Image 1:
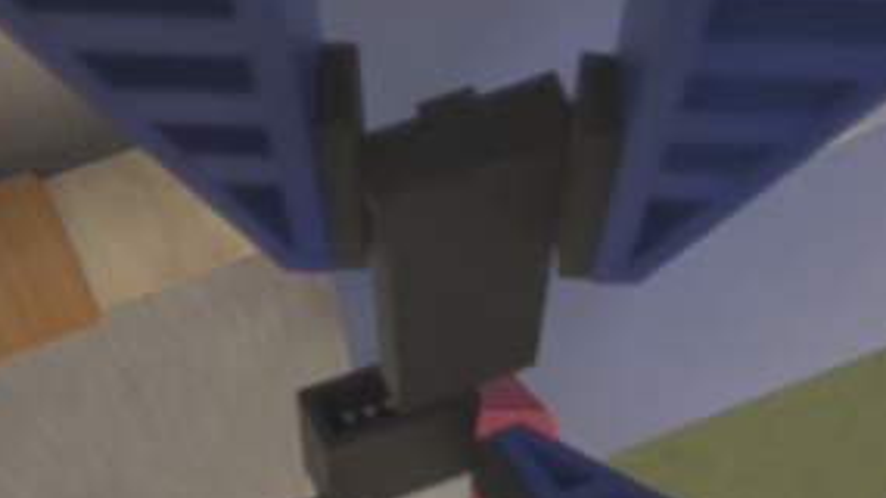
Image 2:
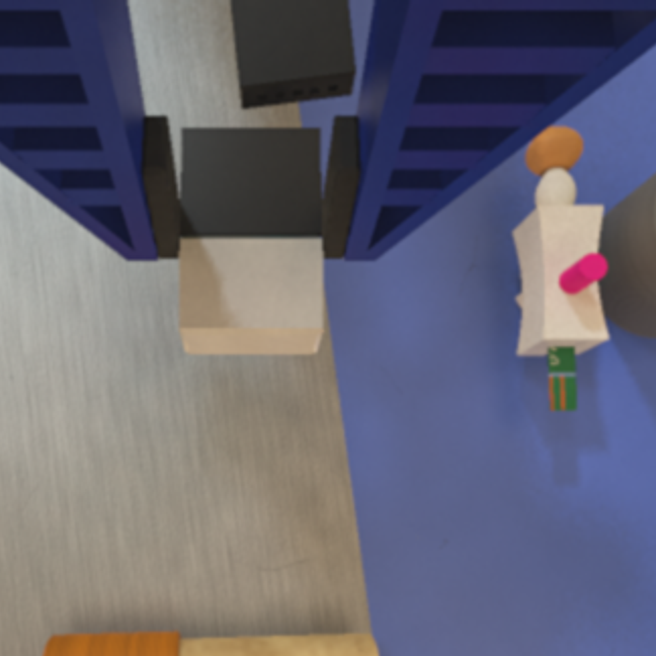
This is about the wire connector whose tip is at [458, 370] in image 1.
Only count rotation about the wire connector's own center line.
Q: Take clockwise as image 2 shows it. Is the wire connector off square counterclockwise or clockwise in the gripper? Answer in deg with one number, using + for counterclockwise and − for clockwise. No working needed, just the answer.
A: -24

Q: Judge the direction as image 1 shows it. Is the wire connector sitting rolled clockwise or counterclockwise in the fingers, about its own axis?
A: Counterclockwise

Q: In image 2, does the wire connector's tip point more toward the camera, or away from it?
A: Toward
